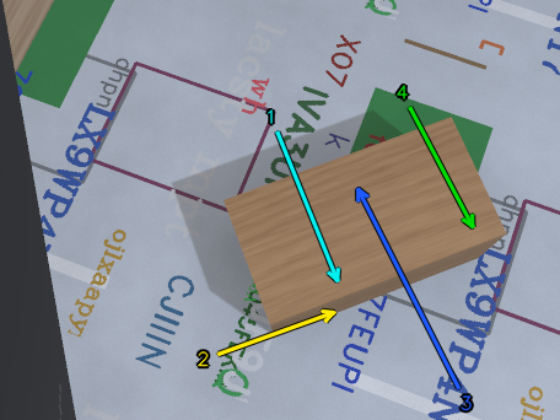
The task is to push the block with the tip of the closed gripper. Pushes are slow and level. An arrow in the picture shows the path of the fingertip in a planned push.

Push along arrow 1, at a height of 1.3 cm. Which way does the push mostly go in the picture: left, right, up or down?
down

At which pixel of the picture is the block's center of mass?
[359, 231]

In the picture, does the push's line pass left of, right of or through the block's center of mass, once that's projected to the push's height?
Left of it

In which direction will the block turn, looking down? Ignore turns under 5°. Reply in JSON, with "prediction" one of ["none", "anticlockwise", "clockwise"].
{"prediction": "anticlockwise"}
